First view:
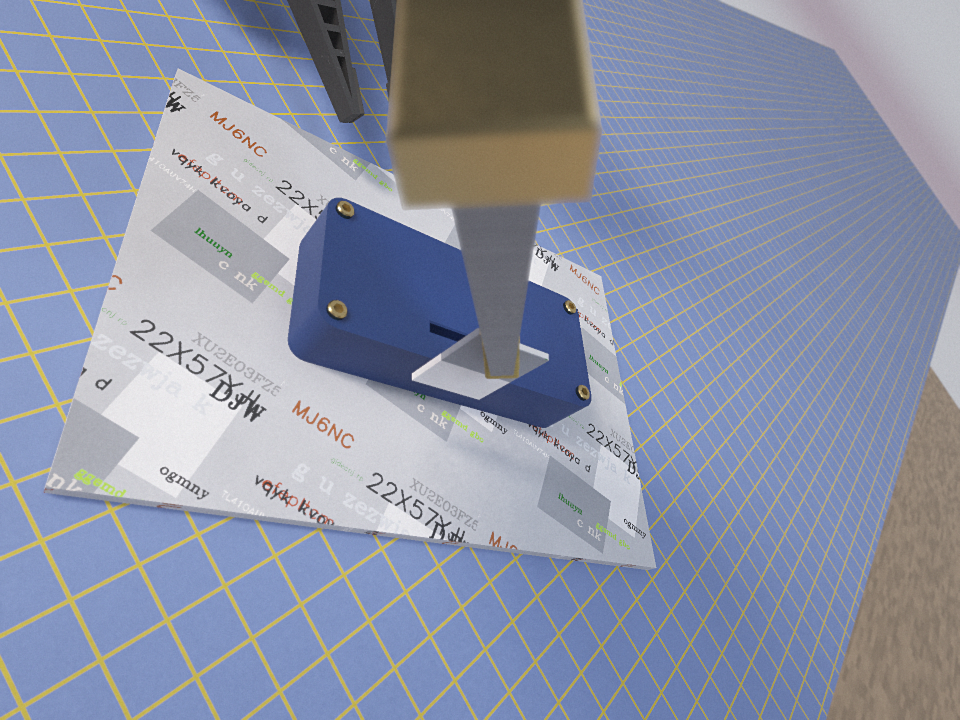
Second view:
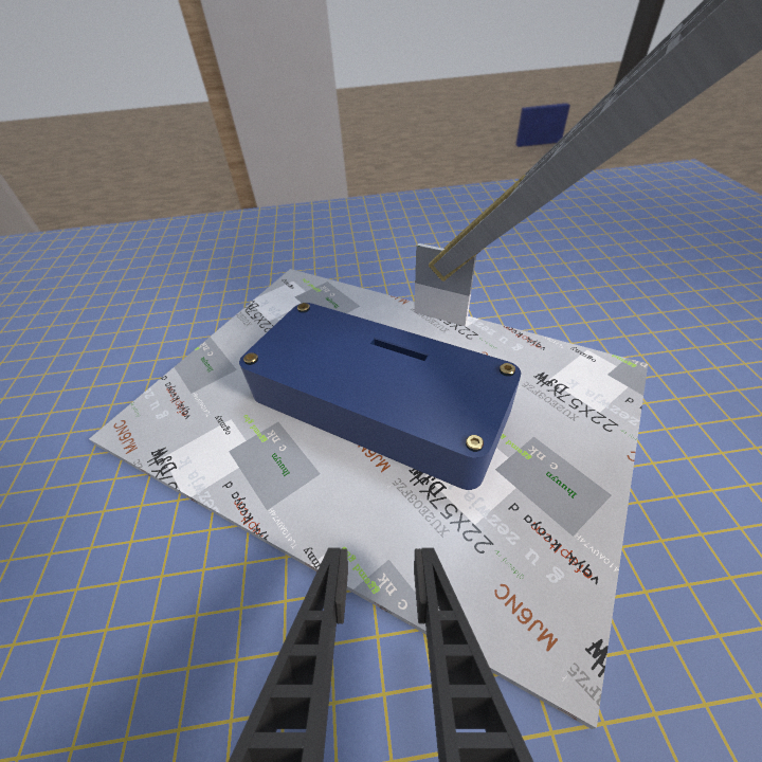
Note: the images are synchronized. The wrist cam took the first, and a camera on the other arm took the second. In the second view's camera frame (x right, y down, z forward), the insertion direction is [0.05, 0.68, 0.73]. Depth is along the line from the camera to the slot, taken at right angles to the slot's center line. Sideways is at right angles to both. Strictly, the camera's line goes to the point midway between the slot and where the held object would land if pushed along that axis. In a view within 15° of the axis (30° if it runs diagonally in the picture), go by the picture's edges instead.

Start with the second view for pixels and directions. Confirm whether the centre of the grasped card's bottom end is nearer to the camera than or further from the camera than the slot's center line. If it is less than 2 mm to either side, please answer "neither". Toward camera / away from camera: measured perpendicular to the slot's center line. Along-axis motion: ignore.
Further

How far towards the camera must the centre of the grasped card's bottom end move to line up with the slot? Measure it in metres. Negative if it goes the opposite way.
0.0166

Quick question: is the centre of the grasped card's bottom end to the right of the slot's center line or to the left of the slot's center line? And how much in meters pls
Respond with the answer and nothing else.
Right, 0.0176 m

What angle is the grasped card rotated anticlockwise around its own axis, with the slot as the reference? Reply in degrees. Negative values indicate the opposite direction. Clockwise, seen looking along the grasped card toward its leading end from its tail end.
0

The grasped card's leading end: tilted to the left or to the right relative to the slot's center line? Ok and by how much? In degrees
Left, 1°
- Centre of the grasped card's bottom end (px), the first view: (446, 387)
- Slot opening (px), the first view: (463, 338)
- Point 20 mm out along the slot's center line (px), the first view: (501, 308)
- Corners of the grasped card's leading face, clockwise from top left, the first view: (411, 373), (478, 393), (478, 399), (411, 380)
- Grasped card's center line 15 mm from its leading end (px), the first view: (476, 368)
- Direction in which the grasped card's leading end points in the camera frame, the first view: [-0.60, 0.38, 0.70]
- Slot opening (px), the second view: (398, 348)
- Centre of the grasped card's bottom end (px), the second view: (439, 318)
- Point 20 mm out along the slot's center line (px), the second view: (396, 310)
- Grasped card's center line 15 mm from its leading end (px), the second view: (442, 288)
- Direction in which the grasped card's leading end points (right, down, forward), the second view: [0.03, 0.72, 0.69]
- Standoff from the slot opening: 0.0031 m
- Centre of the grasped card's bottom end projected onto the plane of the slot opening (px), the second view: (439, 323)
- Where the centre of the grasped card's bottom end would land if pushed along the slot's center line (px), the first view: (440, 391)

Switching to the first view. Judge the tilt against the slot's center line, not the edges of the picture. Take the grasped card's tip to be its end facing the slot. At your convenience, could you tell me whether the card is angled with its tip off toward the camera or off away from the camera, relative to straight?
Away
